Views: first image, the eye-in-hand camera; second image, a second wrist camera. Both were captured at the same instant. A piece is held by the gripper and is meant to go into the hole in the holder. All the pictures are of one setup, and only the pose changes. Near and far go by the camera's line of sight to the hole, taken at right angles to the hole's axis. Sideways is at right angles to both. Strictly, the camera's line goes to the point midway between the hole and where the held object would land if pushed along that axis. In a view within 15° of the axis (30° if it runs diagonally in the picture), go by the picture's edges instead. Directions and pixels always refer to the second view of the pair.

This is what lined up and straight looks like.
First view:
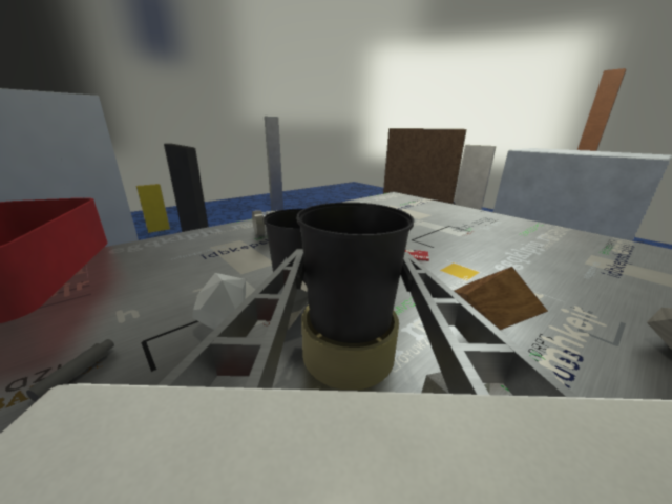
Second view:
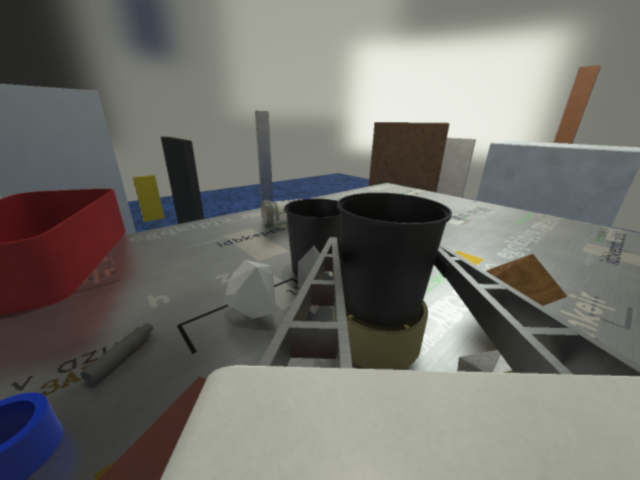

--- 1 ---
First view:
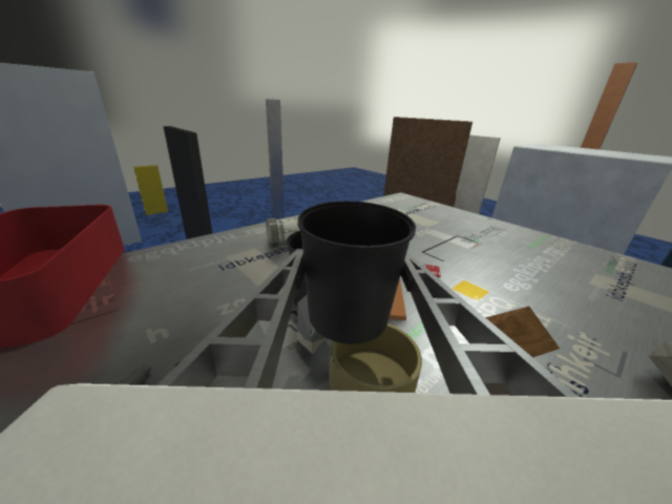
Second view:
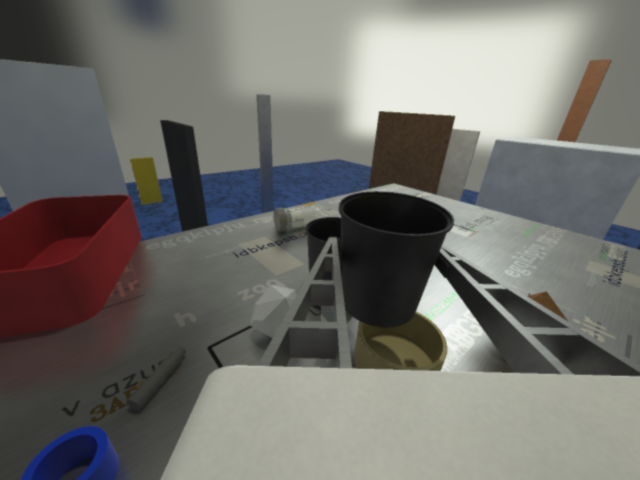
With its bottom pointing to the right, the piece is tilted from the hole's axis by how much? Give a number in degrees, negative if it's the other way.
-1

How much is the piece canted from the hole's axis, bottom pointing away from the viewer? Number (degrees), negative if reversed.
2

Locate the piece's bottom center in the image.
[377, 299]

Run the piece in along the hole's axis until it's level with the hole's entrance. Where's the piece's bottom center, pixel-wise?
[372, 328]
